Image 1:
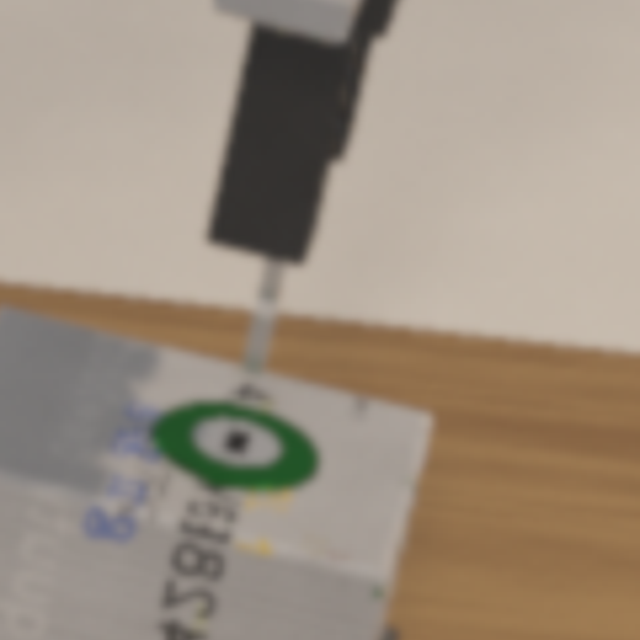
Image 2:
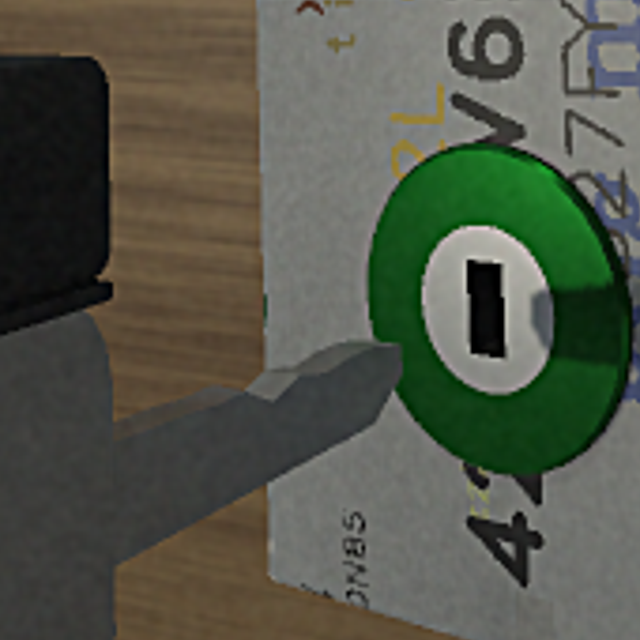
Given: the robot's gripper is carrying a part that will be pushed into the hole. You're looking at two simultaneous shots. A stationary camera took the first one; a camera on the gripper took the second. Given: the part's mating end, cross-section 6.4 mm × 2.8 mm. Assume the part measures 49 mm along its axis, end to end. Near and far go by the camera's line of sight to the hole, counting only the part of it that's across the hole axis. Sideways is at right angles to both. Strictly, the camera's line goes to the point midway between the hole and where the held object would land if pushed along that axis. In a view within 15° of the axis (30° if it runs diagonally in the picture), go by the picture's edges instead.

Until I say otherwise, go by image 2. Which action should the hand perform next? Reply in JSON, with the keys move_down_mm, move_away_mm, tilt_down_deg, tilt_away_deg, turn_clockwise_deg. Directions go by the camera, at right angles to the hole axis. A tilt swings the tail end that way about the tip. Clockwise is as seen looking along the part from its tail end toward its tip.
{"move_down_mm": 0.0, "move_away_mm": 0.0, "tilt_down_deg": 0, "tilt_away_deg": 0, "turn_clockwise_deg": 0}
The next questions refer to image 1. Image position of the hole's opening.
[236, 442]
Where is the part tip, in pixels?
[252, 370]
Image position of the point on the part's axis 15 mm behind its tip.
[272, 276]
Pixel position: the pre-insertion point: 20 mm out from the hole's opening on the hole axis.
[263, 318]
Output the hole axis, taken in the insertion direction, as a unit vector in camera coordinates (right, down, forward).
[-0.18, 0.91, 0.38]
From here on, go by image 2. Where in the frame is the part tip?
[386, 357]
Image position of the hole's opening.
[486, 308]
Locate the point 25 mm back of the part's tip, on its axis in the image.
[68, 511]
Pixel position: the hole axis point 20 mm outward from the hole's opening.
[298, 398]
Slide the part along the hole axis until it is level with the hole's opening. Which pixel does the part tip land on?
[486, 308]
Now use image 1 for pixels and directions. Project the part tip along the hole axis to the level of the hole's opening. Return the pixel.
[236, 442]
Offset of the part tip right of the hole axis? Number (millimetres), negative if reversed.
0.0
